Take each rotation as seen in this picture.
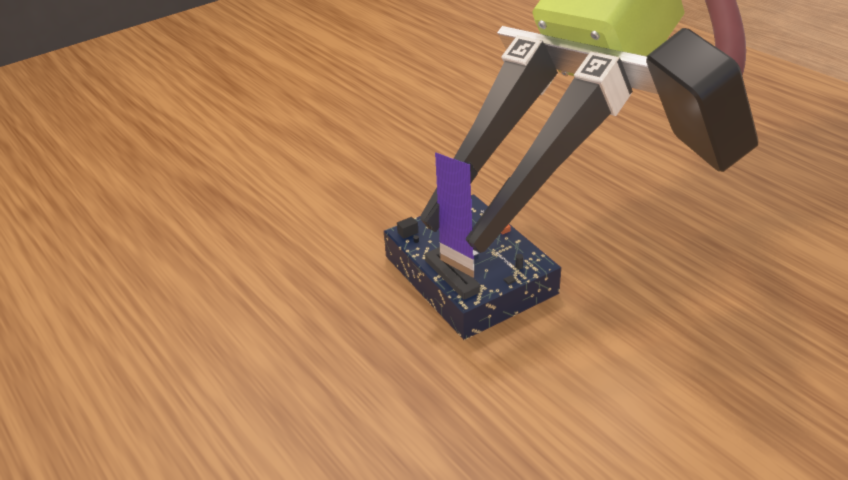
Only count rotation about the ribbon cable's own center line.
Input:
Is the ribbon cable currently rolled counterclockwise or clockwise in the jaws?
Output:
Clockwise
